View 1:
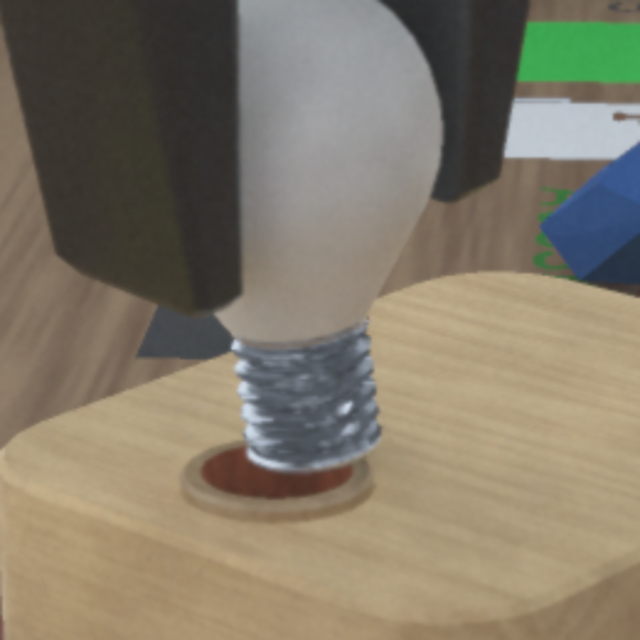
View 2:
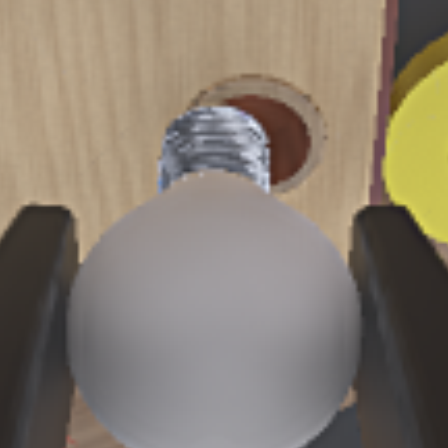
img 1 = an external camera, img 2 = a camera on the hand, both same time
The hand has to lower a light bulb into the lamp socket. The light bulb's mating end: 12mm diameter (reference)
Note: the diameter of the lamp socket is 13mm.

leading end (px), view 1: (314, 449)
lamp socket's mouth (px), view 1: (276, 470)
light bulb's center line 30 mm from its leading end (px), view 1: (271, 107)
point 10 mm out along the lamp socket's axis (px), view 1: (275, 358)
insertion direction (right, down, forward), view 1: [0.02, 0.91, 0.42]
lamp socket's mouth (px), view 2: (253, 143)
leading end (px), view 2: (214, 142)
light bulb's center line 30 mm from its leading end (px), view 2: (214, 349)
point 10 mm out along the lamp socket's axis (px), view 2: (248, 196)
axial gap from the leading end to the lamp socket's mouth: 1 mm
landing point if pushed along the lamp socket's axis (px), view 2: (214, 139)
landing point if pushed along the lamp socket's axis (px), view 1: (314, 457)

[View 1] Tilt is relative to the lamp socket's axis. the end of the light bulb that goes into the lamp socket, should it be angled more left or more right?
left

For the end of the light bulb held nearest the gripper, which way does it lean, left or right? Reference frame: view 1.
left

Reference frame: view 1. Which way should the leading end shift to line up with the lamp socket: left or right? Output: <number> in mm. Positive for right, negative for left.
-3

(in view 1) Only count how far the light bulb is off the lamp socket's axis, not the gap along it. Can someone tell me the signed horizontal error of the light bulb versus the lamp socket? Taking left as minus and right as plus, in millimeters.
+3 mm

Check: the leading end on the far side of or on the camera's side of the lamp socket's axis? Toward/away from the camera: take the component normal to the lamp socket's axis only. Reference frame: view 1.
far side

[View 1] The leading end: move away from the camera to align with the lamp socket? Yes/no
no

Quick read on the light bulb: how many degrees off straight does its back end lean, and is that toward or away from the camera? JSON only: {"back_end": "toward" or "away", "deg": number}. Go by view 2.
{"back_end": "away", "deg": 4}

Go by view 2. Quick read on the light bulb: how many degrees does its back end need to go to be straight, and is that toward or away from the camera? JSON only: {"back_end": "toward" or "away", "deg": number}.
{"back_end": "toward", "deg": 4}
